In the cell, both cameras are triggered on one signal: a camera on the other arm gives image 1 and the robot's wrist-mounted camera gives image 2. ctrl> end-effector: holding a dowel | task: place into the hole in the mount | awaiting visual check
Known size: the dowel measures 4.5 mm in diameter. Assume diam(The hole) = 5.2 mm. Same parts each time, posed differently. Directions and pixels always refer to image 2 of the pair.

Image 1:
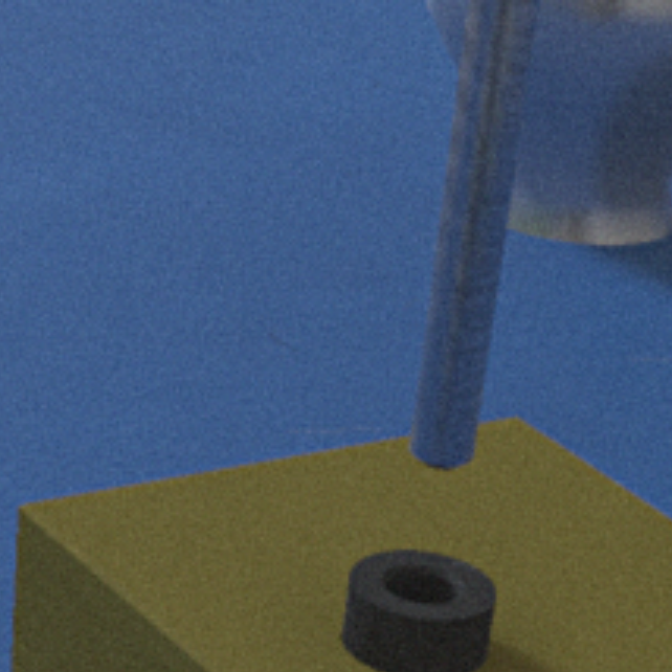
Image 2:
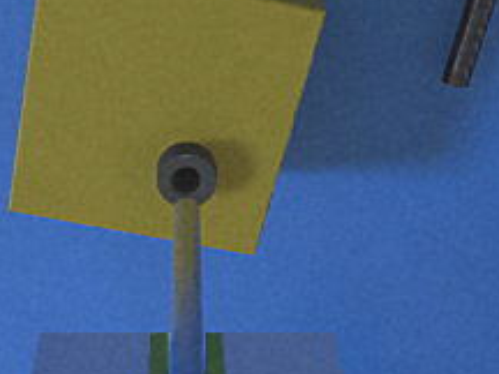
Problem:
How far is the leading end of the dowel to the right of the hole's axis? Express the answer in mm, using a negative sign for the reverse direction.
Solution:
0.0

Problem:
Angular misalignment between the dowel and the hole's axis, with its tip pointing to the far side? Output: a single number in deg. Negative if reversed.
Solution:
0

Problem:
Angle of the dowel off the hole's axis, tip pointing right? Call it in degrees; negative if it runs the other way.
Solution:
0

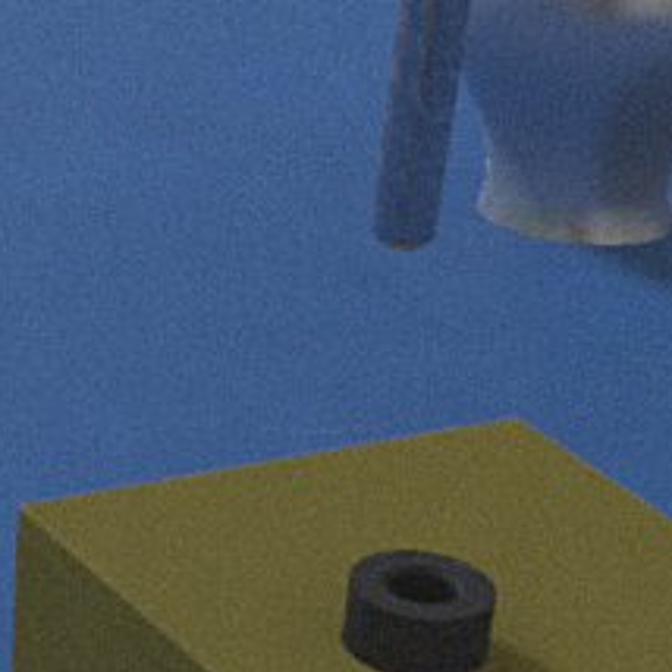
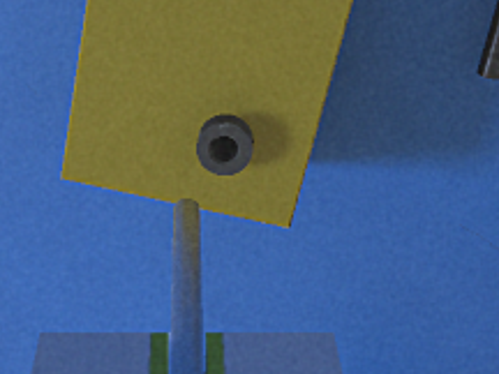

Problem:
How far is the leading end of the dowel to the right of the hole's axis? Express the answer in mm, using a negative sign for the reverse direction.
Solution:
-4.7

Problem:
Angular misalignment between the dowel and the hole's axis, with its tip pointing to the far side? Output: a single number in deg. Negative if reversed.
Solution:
-4

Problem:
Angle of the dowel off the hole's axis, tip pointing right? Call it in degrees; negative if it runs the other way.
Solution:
-6

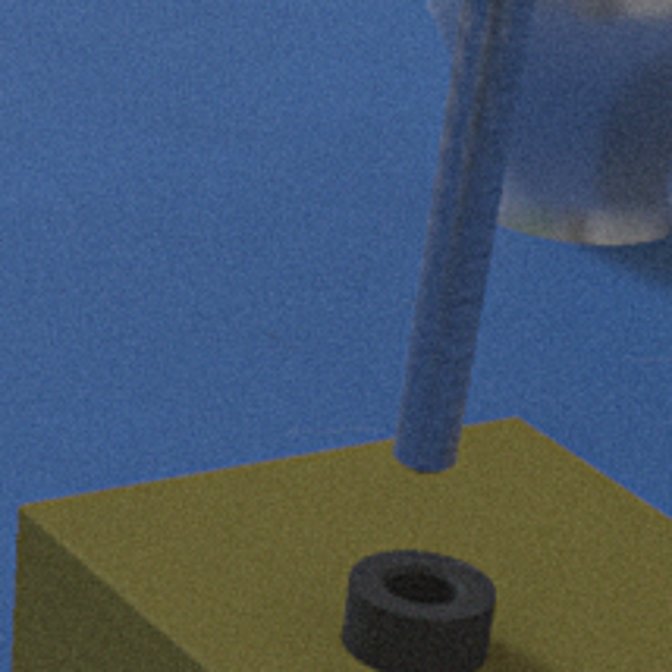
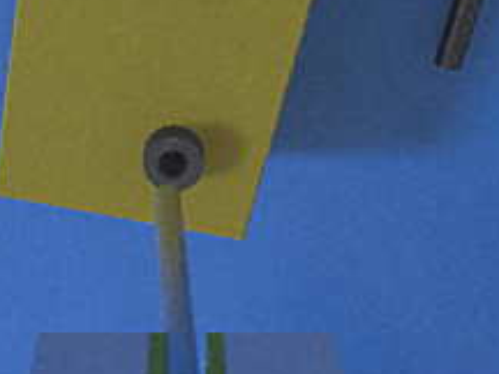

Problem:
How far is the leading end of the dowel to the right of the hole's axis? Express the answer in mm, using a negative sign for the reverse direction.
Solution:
-1.0

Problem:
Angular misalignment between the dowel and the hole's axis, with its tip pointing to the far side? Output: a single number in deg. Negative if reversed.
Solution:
-2

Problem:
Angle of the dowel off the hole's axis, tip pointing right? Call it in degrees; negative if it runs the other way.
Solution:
-4

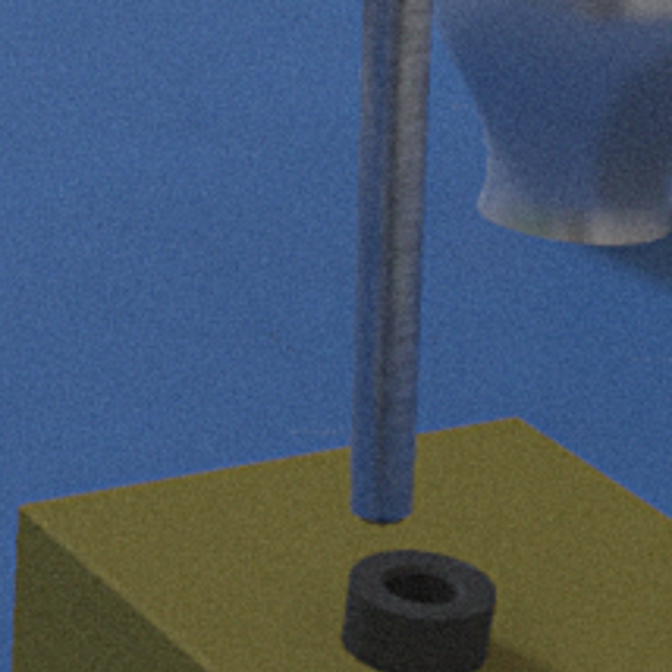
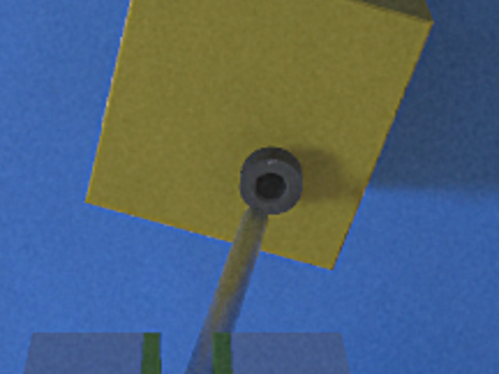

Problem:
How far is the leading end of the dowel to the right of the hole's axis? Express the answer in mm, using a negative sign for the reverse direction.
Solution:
-2.2

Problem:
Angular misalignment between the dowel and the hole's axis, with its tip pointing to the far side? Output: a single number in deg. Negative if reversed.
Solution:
1

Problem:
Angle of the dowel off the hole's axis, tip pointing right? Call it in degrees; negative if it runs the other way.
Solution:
7

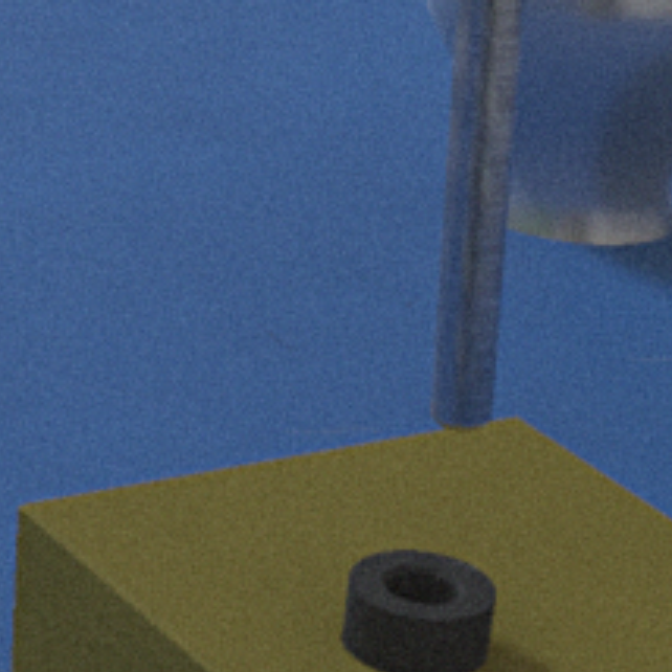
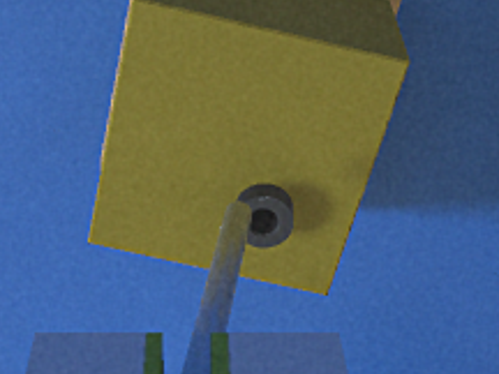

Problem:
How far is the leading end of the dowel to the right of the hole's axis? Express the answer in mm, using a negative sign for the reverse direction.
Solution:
-4.3

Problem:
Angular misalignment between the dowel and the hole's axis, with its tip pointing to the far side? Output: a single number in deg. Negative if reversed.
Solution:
0

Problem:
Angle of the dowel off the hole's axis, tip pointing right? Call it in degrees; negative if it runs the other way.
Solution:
5
